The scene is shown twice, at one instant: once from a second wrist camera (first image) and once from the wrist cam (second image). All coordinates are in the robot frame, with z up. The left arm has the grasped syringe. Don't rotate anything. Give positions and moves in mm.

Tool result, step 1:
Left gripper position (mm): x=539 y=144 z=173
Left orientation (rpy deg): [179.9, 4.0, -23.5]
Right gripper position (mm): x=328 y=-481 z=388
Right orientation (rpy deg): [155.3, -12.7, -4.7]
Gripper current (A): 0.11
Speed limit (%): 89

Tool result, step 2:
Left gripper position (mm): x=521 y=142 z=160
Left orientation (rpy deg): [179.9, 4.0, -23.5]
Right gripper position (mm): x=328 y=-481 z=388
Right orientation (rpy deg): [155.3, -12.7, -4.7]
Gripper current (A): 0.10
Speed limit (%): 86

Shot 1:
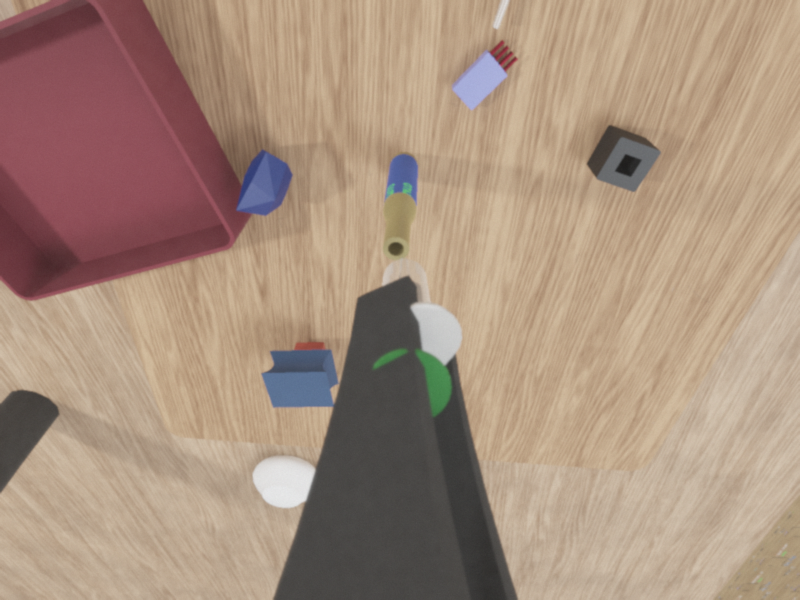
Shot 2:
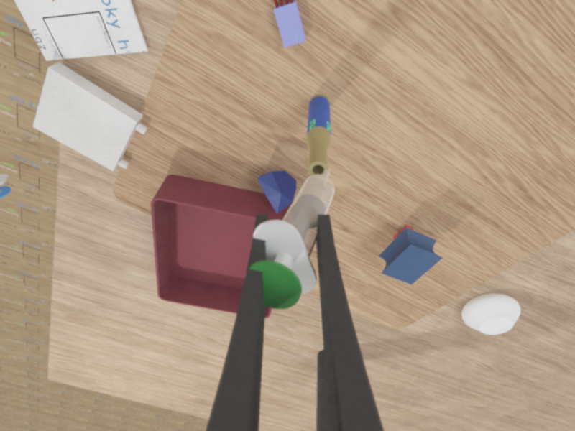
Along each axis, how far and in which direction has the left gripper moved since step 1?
x=-18 y=-2 z=-13

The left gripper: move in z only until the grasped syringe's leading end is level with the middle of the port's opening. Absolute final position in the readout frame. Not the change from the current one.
x=521 y=142 z=157
